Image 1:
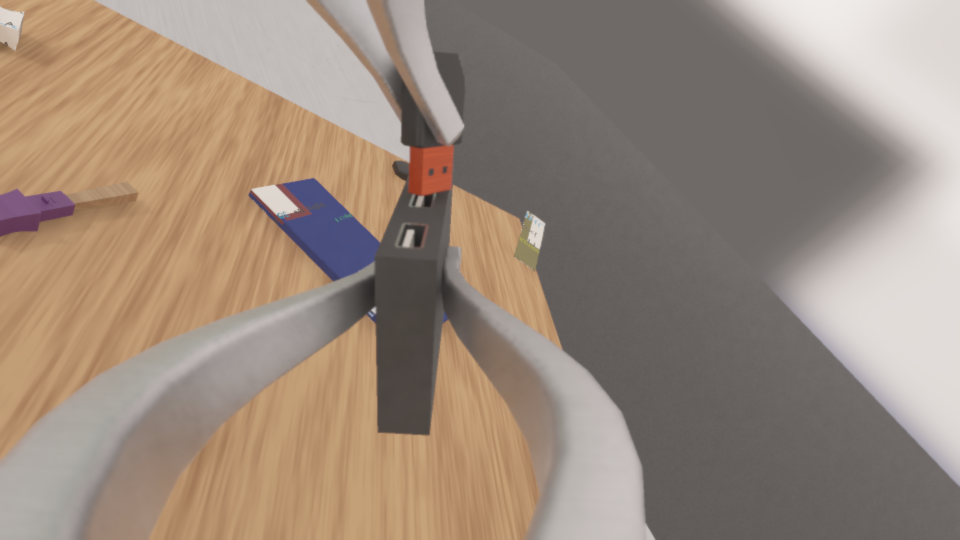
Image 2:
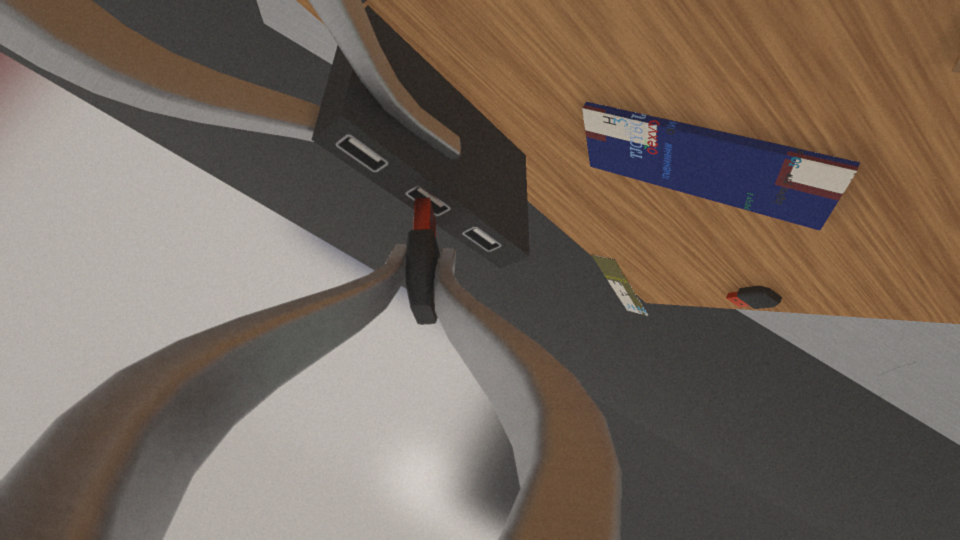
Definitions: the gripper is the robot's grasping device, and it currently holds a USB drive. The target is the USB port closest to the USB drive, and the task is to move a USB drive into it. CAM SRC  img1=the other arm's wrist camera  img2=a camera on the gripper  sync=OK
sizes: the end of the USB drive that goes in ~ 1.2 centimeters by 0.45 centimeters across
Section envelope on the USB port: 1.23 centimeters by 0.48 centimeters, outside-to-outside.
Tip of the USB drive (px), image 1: (430, 191)
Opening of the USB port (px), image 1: (423, 198)
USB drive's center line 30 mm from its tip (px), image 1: (435, 66)
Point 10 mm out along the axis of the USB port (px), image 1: (424, 160)
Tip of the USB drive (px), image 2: (425, 209)
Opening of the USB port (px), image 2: (428, 201)
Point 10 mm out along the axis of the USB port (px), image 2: (425, 228)
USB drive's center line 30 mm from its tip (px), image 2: (423, 303)
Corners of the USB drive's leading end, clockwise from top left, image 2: (414, 197), (430, 196), (436, 220), (421, 222)
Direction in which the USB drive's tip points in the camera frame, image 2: [-0.04, -0.87, 0.48]
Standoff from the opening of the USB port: 1.9 mm
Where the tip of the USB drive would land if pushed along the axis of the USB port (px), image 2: (426, 204)
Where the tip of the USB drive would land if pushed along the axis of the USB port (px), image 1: (430, 198)

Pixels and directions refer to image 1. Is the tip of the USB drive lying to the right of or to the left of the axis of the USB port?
Right

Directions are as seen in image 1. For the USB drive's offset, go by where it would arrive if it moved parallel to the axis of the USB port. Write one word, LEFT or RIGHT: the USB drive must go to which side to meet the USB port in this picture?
LEFT

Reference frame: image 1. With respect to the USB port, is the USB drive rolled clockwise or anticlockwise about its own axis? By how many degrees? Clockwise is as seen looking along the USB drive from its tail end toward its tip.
Clockwise, 36°

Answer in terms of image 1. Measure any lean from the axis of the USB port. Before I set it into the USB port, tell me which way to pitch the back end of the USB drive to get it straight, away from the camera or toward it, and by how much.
Toward the camera by 5°

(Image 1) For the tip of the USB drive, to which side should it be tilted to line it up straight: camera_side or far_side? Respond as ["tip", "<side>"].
["tip", "far_side"]

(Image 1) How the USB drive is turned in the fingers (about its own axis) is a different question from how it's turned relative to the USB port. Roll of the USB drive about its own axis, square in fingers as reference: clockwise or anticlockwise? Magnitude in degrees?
Anticlockwise, 8°

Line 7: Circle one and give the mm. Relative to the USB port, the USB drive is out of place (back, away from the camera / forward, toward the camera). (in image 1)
Back, away from the camera, 0.6 mm
